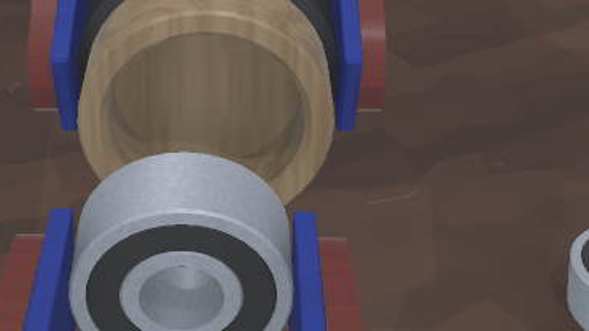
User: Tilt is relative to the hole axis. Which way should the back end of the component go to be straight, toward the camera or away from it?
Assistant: Toward the camera, by 4°.
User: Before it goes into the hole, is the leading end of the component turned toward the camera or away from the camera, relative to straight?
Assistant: toward
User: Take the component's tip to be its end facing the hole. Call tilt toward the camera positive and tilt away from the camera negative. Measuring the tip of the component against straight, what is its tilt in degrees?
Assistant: +4°
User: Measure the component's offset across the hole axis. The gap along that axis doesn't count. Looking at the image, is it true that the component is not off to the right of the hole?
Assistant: Yes
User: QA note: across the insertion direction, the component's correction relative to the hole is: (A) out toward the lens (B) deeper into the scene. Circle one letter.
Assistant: A
